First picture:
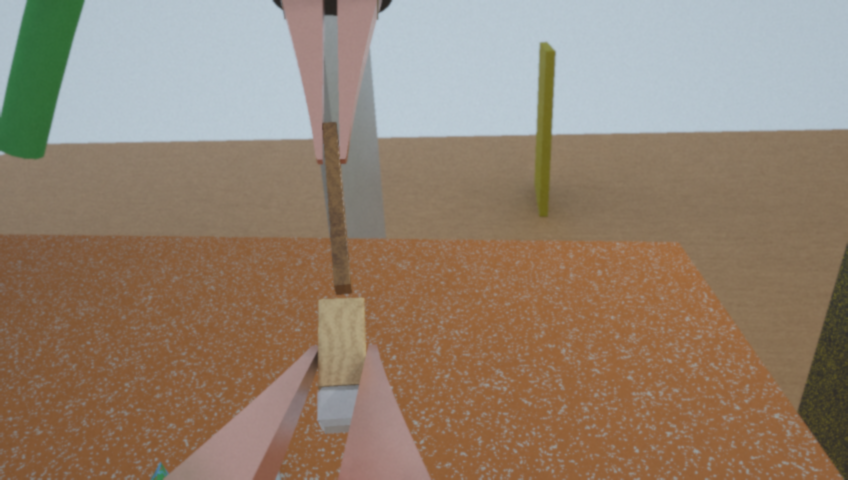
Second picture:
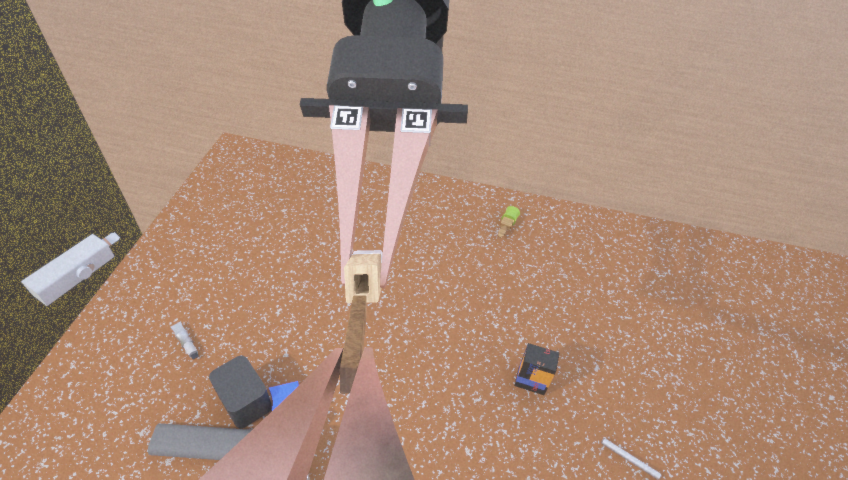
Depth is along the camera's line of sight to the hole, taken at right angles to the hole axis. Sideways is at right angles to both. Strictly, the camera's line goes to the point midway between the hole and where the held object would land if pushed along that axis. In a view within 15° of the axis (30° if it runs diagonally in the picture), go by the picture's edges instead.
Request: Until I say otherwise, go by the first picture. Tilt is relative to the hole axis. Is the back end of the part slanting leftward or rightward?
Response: It slants leftward.
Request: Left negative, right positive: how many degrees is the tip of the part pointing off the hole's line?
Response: 3°
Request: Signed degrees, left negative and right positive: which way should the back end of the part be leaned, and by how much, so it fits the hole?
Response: +3°
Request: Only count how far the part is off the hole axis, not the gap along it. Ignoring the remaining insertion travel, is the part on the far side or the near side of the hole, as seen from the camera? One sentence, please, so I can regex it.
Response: It is on the far side.
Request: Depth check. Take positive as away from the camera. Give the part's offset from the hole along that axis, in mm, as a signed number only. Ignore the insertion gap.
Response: +7
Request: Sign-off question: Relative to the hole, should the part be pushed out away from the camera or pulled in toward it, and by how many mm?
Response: In toward the camera, 7 mm
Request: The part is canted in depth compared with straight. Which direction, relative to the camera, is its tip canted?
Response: Toward the camera
